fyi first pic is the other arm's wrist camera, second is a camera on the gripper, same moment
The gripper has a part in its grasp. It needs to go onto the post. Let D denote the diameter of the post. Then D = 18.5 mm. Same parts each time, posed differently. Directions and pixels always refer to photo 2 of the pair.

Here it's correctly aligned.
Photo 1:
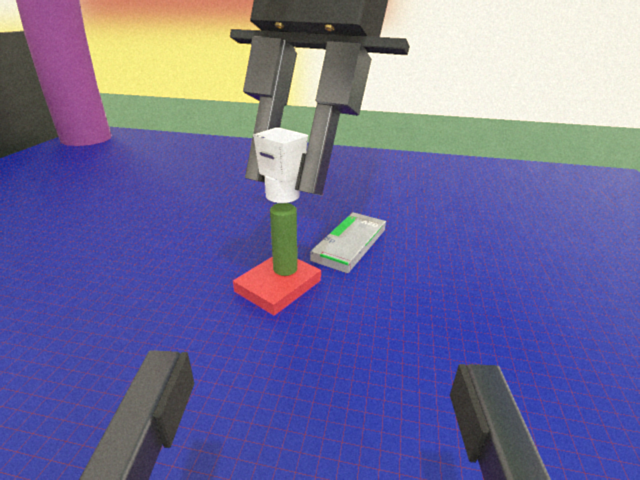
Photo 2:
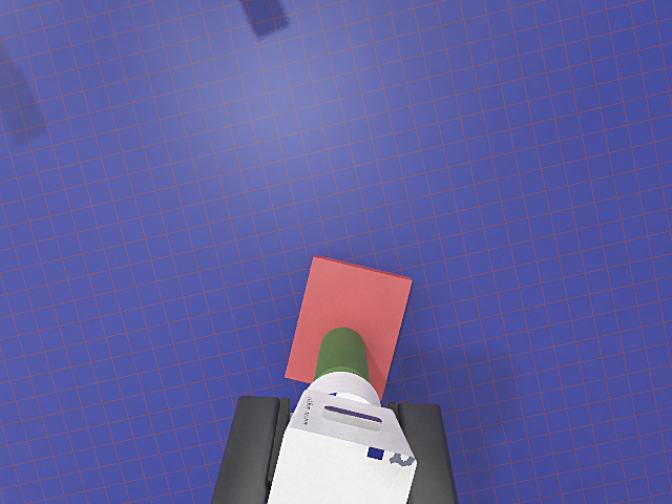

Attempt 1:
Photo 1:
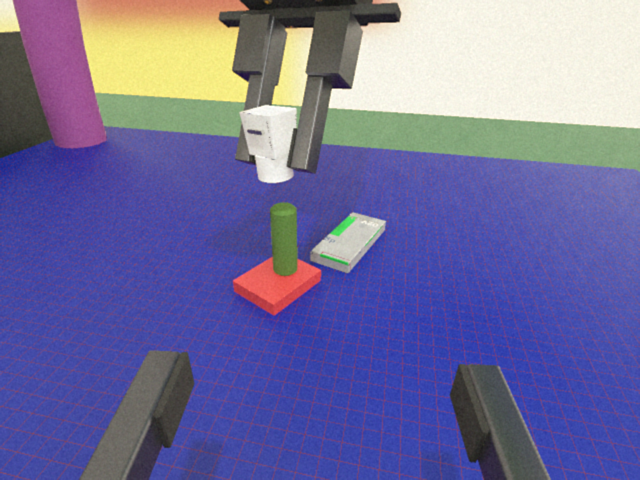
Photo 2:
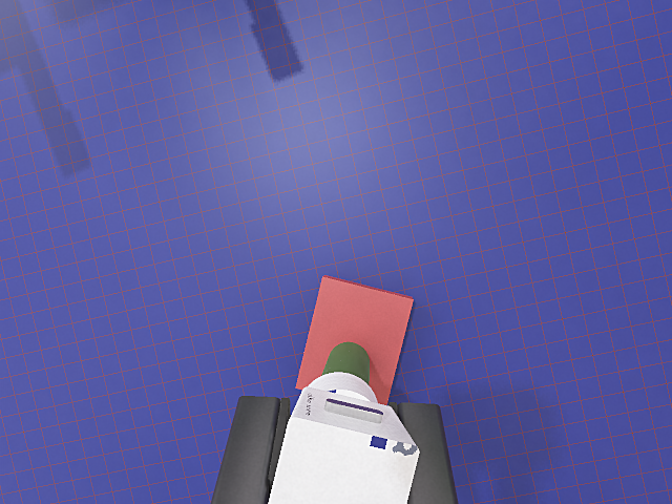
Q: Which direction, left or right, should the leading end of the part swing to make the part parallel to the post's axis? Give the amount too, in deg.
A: 5° right
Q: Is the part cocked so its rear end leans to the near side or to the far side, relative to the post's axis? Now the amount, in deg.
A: 1° to the near side
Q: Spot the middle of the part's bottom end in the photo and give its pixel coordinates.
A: (338, 411)
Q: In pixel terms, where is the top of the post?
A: (340, 403)
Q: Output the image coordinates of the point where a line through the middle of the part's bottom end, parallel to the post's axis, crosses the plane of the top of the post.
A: (343, 385)
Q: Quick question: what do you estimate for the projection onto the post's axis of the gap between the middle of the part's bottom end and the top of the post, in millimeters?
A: 24

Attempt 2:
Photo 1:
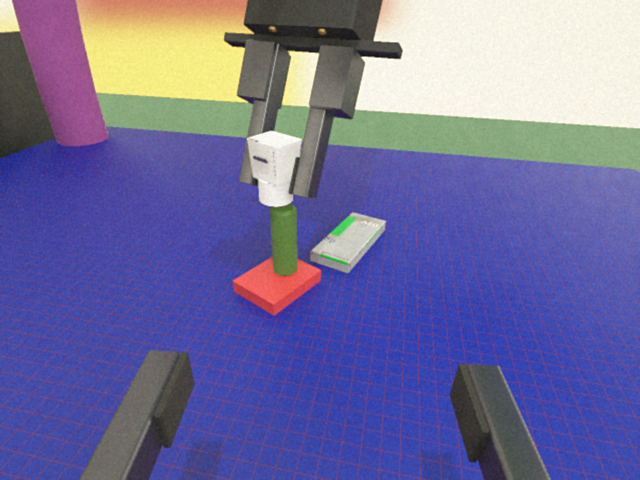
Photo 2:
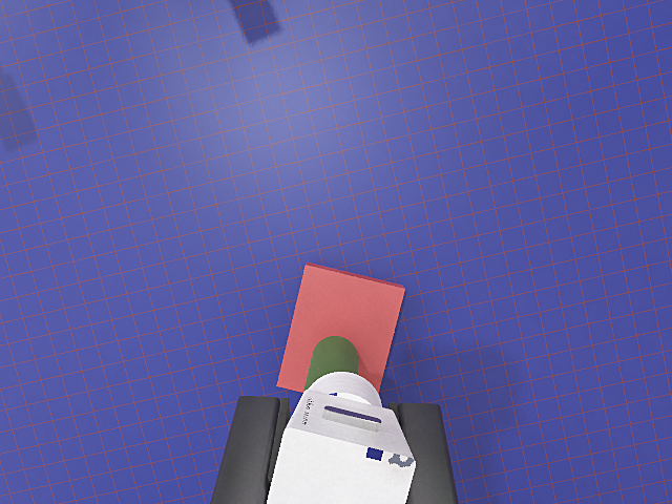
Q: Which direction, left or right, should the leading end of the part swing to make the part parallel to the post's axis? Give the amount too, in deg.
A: 1° left
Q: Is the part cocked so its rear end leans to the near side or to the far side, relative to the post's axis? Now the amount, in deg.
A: 0°
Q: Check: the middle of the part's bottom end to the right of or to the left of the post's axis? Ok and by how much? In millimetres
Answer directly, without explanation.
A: 3 mm right
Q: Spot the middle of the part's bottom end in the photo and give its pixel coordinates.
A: (342, 410)
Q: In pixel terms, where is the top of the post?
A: (330, 411)
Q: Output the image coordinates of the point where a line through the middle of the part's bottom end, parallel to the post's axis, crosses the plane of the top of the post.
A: (342, 401)
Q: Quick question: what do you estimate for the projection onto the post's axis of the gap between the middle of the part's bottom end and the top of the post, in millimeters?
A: 6

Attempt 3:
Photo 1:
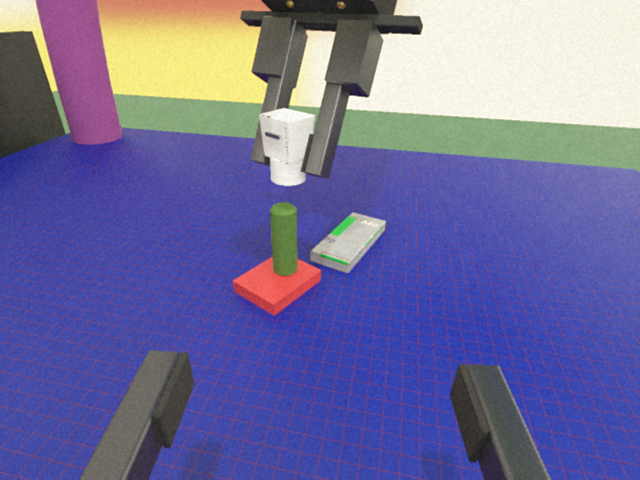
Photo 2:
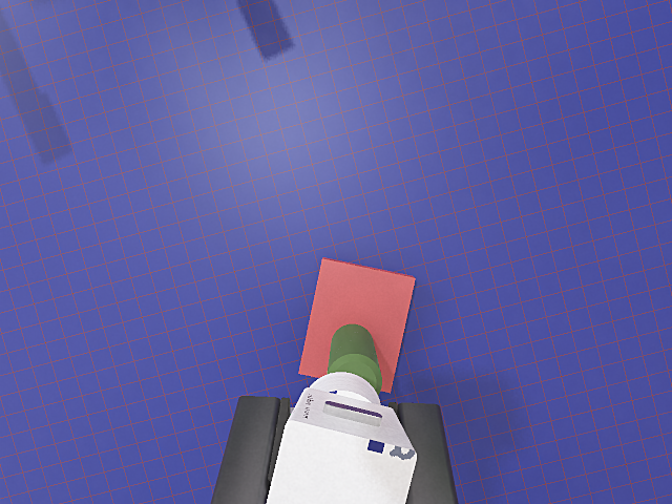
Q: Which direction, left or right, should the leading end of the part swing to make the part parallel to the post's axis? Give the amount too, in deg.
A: 0°
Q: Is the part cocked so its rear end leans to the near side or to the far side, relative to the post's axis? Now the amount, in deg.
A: 0°
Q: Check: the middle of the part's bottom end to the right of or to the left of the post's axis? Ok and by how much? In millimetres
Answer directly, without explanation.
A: 4 mm left
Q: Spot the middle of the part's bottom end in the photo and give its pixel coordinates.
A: (341, 411)
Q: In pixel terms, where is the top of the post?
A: (354, 383)
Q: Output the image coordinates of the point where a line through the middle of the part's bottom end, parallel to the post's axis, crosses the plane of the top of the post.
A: (341, 387)
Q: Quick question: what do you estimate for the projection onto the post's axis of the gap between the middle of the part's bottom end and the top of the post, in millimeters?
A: 21
